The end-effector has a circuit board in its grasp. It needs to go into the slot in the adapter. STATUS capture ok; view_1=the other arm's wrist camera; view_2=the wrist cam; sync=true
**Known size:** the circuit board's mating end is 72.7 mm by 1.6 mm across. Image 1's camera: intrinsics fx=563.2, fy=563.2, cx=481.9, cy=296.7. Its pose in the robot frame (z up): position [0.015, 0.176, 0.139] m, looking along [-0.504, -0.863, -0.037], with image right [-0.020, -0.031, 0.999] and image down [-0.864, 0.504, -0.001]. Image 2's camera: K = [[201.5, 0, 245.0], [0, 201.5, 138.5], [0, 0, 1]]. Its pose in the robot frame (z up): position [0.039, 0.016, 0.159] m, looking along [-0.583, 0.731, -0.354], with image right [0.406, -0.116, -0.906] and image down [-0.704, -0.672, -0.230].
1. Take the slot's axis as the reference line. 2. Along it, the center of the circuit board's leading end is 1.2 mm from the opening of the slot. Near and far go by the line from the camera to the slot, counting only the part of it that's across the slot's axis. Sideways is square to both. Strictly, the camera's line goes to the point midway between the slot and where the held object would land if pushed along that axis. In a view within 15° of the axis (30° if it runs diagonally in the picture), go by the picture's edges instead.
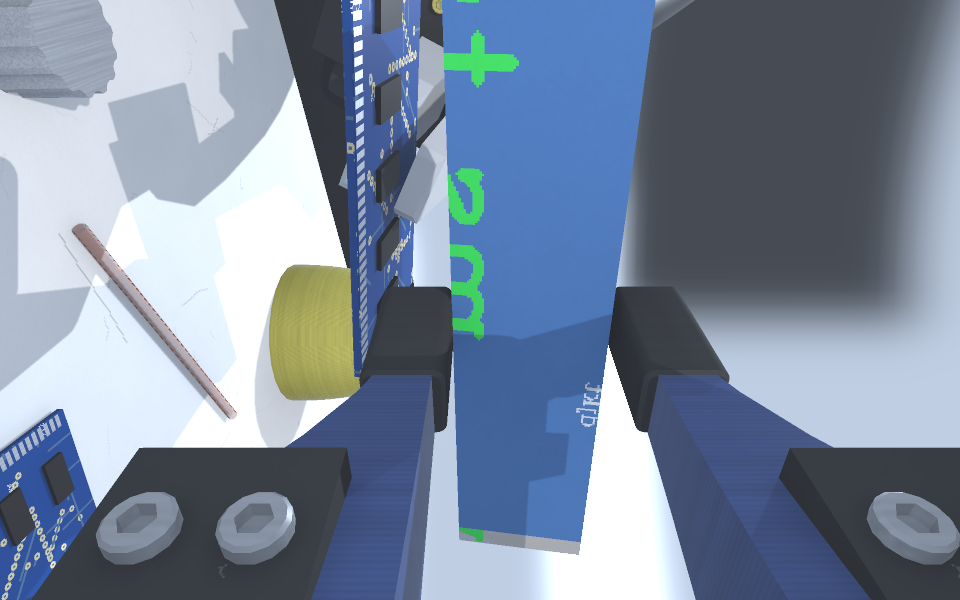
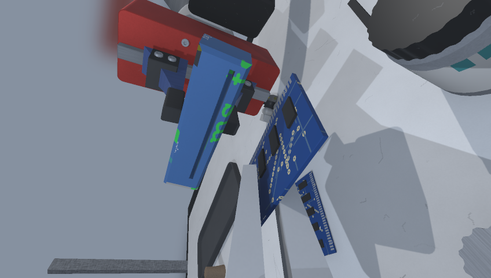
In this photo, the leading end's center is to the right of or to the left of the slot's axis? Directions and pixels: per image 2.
Right
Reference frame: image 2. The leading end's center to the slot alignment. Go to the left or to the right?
Left
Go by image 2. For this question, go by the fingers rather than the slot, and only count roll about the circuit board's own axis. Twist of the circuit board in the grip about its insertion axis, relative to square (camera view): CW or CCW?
CW
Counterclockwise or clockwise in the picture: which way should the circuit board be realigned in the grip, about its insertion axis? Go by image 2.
counterclockwise
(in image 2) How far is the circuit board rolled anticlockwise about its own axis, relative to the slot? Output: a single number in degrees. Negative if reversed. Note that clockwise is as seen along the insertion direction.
5
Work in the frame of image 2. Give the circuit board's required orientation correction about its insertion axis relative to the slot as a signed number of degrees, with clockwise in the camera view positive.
5°
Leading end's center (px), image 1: x=352, y=204
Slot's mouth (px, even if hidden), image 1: x=510, y=269
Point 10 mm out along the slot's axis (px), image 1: x=515, y=243
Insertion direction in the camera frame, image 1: [-0.14, 0.50, -0.85]
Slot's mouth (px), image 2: x=207, y=136
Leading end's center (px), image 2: x=262, y=139
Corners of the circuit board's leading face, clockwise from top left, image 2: x=290, y=76, x=294, y=77, x=243, y=181, x=240, y=180
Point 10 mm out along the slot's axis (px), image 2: x=204, y=149
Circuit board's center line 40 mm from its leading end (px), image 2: x=270, y=211
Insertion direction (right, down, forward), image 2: [-0.01, -0.64, 0.77]
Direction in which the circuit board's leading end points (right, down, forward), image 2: [-0.01, -0.64, 0.77]
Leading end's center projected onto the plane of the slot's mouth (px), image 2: x=261, y=138
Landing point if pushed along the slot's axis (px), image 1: x=349, y=206
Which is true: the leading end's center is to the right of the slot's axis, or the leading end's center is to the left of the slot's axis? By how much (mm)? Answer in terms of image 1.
Left, 27.6 mm
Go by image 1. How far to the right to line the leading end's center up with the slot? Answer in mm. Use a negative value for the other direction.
27.6
